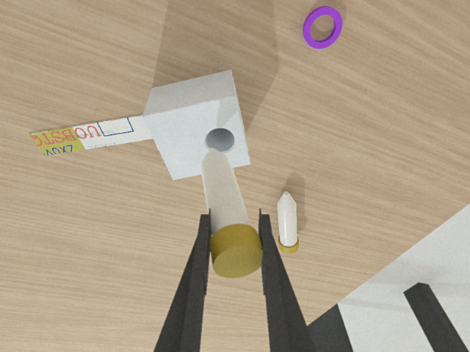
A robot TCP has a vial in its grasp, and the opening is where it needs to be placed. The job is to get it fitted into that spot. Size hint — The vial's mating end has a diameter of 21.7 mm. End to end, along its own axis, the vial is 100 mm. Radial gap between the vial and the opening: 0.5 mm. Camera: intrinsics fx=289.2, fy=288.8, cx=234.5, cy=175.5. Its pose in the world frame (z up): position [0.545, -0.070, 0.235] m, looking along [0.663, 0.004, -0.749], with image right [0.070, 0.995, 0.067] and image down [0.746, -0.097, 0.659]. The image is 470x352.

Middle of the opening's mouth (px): (220, 141)
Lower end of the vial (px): (212, 150)
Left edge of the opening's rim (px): (205, 141)
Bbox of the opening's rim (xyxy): [205, 128, 234, 152]
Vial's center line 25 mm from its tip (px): (216, 170)
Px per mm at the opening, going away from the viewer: 1.1
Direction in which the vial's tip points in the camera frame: [-0.19, -0.61, 0.77]
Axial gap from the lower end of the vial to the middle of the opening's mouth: 11 mm
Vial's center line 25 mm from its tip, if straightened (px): (212, 172)
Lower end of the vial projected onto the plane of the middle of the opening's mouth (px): (212, 142)
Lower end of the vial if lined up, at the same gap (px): (220, 149)
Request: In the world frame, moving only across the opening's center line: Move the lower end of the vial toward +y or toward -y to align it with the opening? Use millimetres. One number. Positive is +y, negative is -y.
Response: +6
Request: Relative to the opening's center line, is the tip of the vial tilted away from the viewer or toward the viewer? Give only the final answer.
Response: Away
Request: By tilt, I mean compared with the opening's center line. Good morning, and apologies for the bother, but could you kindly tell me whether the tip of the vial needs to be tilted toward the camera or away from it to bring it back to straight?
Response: Toward
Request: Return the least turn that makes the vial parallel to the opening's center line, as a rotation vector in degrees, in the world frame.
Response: [7, 2, 0]
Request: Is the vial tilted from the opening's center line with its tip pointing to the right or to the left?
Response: Left
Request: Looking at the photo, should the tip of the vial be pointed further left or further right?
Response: It should be pointed further right.
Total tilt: 8°
